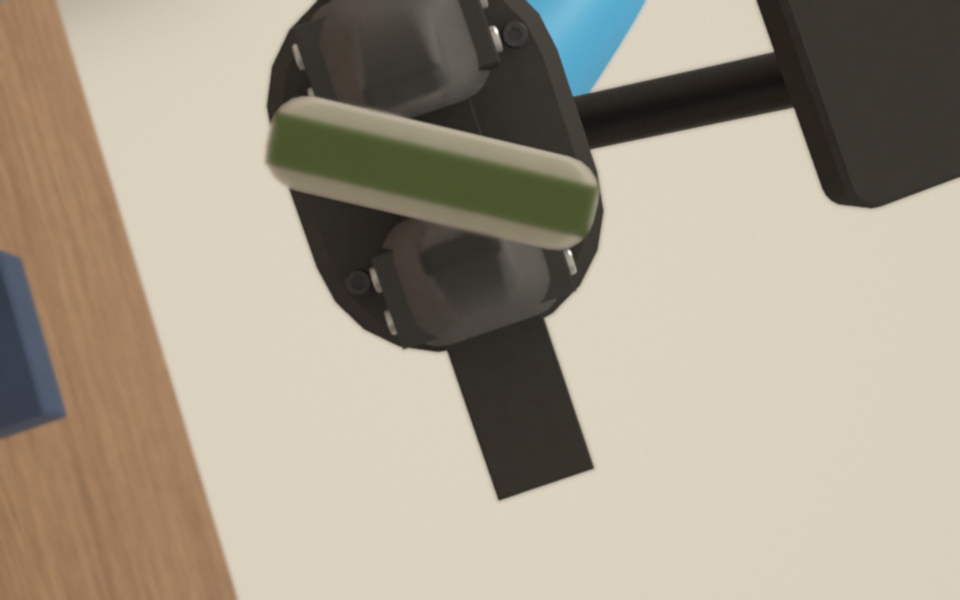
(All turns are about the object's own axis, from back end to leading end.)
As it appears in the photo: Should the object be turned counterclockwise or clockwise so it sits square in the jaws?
counterclockwise
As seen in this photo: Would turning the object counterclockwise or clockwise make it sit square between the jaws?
counterclockwise
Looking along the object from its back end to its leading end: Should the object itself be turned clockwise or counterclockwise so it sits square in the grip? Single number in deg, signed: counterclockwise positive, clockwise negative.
-32
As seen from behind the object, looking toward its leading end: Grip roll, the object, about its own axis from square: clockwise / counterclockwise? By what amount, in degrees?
32° counterclockwise
